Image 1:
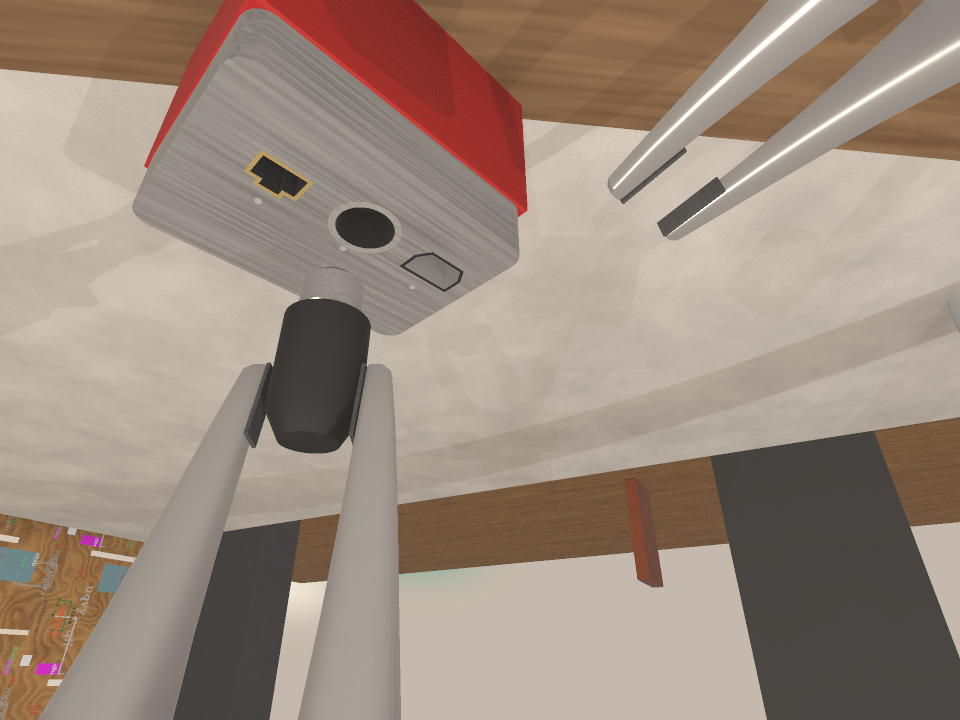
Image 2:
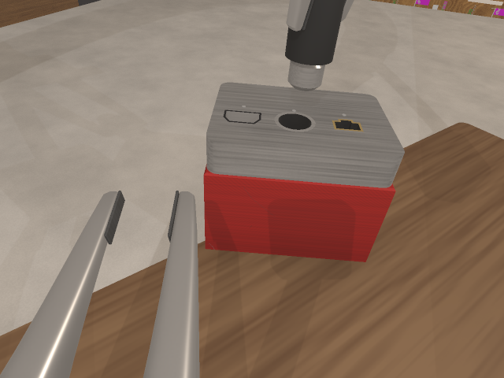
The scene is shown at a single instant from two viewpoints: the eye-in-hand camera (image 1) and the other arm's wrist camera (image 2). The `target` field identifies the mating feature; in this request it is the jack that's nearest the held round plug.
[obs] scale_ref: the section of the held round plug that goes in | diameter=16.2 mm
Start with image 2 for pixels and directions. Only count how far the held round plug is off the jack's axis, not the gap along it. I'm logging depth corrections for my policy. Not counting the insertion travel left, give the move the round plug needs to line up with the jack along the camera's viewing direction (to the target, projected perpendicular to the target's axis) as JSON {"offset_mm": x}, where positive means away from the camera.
{"offset_mm": -8.1}

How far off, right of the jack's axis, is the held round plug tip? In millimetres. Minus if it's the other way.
1.4
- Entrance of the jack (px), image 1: (365, 228)
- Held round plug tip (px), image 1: (335, 279)
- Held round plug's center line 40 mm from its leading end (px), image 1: (313, 415)
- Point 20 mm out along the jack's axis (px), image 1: (357, 286)
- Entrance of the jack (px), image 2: (294, 121)
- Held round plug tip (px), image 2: (303, 86)
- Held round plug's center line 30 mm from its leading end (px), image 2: (315, 18)
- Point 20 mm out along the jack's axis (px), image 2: (301, 82)
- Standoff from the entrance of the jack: 14.9 mm
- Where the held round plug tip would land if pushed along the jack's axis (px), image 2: (299, 114)
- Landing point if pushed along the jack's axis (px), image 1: (341, 238)
